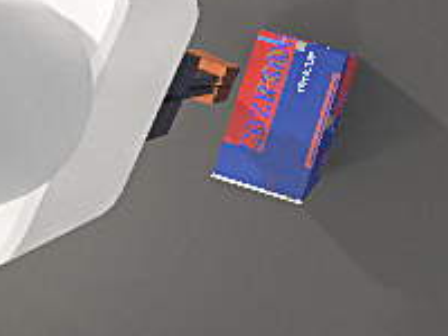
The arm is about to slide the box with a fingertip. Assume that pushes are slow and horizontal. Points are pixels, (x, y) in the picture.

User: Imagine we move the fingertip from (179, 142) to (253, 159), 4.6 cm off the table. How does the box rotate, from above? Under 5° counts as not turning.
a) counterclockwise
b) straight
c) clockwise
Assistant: a
